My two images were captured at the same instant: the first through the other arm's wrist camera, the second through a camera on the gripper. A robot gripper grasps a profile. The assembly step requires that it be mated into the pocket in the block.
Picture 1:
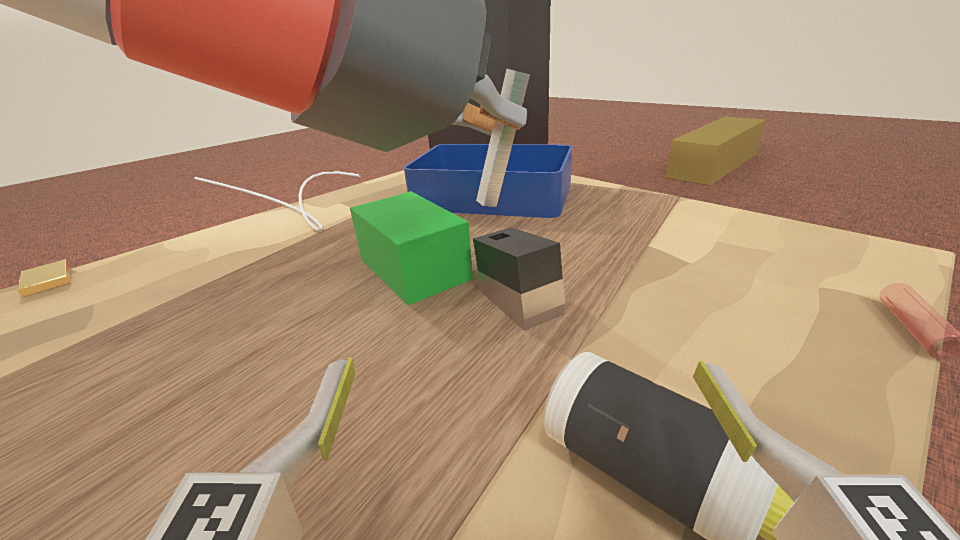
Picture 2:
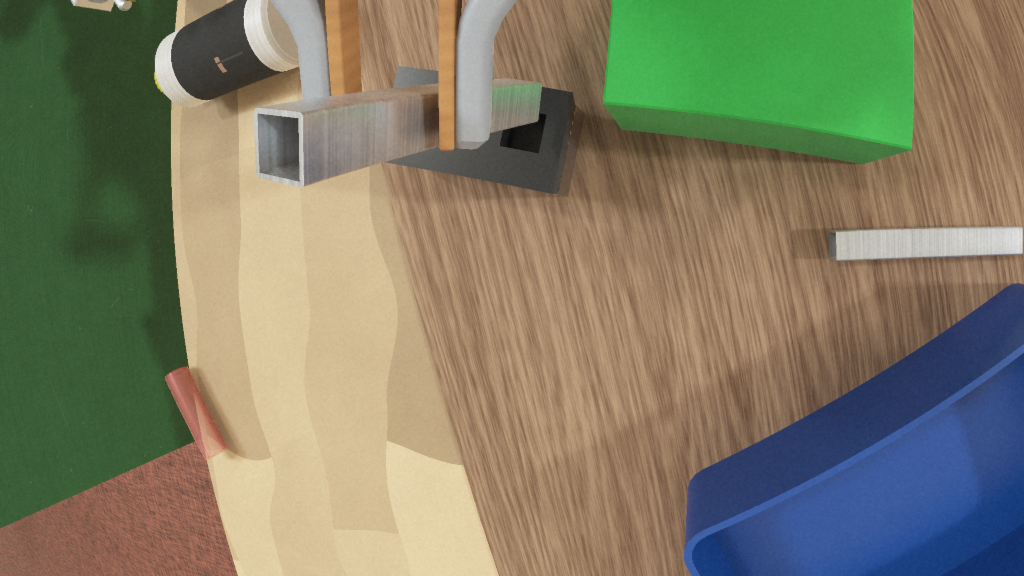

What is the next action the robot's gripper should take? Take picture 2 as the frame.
Swing the profile's rear end 17 degrees to the right and 13 degrees toward the top of the picture, pivoting on its tip. Shift the profile 2.7 mm to the left and 4.8 mm toward the bottom of the picture. Then guide it straight in.
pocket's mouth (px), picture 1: (499, 236)
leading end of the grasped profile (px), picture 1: (486, 203)
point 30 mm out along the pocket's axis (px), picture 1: (493, 191)
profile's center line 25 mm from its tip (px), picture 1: (495, 164)
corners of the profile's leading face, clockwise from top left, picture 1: (475, 200), (489, 200), (496, 206), (483, 206)
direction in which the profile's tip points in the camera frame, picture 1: [-0.22, 0.87, 0.43]
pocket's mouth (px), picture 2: (523, 130)
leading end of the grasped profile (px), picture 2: (521, 100)
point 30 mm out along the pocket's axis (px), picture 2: (506, 115)
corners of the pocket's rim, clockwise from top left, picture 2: (507, 107), (546, 114), (538, 153), (499, 146)
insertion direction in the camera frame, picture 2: [0.15, -0.16, 0.98]
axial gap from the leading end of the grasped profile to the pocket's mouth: 23.2 mm
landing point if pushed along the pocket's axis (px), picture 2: (532, 113)
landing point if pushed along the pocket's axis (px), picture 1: (491, 238)
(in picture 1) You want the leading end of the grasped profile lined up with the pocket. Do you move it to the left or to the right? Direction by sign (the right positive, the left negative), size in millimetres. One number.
+5.4
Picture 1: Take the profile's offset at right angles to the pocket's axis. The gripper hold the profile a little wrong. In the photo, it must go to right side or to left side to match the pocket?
Right side
